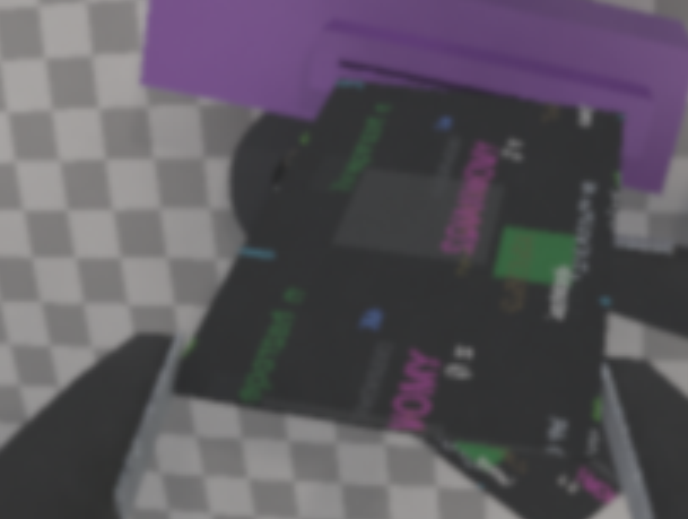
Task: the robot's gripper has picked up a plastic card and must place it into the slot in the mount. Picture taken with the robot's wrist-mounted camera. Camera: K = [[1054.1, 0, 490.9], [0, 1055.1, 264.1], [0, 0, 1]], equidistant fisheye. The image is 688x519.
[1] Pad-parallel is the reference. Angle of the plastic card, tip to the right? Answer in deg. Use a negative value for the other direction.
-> 11
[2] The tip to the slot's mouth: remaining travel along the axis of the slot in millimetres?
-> Unclear from nearly end-on: probably 0 to 10 mm. A look from the side would help.
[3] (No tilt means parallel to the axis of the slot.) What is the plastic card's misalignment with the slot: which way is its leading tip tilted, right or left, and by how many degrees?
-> Right, 4 degrees
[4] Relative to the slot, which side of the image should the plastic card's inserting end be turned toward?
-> Left
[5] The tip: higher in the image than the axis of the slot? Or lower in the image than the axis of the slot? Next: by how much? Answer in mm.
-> Higher, 0.1 mm
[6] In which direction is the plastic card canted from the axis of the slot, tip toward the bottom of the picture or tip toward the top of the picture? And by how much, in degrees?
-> Up, 13°
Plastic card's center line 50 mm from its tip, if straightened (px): (451, 182)
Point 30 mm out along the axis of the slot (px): (465, 137)
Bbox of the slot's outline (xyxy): [343, 60, 617, 126]
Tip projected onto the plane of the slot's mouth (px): (481, 92)
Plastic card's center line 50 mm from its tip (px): (428, 253)
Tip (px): (479, 95)
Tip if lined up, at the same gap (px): (479, 96)
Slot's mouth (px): (480, 92)
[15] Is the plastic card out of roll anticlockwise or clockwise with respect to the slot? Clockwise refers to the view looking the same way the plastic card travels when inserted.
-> Anticlockwise
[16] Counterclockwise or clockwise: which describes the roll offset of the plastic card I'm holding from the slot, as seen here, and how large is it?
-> Counterclockwise, 7°.
